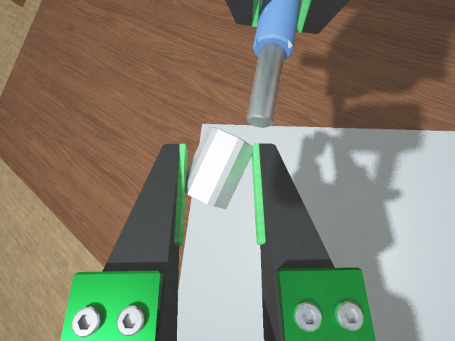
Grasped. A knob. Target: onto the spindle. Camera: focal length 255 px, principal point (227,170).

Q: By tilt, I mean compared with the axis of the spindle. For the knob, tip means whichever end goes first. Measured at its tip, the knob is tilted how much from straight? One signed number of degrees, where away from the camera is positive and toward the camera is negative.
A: -12°

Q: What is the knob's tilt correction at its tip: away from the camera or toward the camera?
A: The tip needs 12° away from the camera.

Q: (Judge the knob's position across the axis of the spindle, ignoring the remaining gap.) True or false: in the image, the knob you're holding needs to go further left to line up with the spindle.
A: False

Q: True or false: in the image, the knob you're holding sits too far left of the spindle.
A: True

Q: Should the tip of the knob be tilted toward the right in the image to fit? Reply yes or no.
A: no

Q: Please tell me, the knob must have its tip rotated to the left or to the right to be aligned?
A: To the left.

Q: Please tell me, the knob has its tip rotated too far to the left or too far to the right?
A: Too far to the right.

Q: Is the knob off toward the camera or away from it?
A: away
